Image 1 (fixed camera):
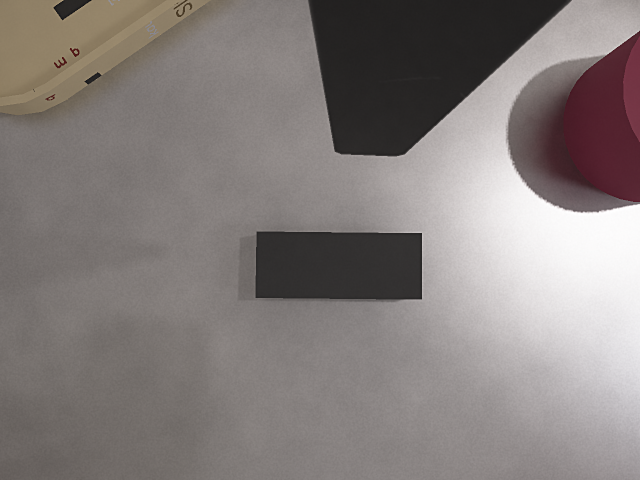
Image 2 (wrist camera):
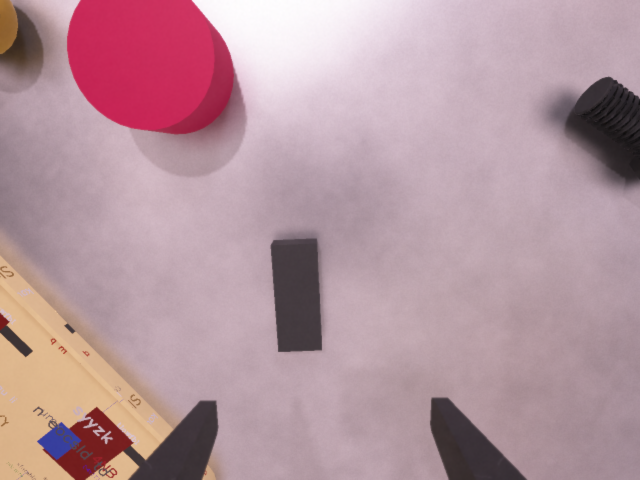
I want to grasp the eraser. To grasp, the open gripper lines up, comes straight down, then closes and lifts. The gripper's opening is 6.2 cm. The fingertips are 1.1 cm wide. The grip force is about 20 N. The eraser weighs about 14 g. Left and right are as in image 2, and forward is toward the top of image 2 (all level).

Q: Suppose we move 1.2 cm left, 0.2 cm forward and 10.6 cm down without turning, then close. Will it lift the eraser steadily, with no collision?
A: Yes.

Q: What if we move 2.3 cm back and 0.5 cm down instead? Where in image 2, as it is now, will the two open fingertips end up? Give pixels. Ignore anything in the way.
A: [224, 469] and [422, 466]

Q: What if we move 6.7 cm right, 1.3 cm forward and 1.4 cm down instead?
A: [437, 350] and [632, 348]

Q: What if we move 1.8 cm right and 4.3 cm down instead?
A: [291, 345] and [448, 343]
